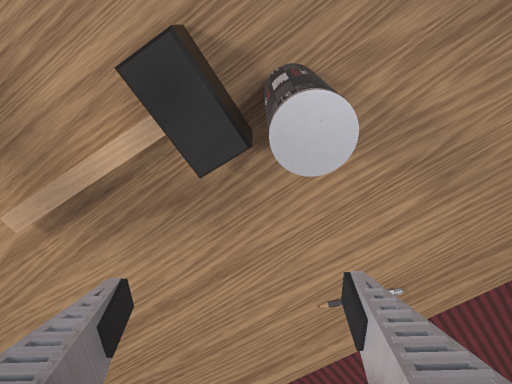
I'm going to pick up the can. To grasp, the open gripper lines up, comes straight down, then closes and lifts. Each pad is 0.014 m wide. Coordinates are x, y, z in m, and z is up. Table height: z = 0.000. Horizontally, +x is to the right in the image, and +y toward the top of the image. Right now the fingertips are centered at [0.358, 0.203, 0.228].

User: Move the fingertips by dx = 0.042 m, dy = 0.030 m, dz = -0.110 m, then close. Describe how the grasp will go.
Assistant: It's held firmly, and lifts cleanly.

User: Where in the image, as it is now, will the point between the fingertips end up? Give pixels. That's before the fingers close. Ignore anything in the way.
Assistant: [309, 132]

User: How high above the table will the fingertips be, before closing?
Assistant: 0.118 m

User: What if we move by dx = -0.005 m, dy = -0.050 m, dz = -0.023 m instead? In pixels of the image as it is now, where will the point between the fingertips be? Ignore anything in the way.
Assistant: [230, 333]

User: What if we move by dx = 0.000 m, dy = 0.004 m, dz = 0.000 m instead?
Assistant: [236, 280]

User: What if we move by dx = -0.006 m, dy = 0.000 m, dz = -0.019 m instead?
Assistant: [224, 258]

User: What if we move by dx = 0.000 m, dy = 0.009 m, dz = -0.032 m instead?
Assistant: [239, 225]

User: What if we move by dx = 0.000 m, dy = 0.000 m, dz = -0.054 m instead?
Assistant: [241, 217]
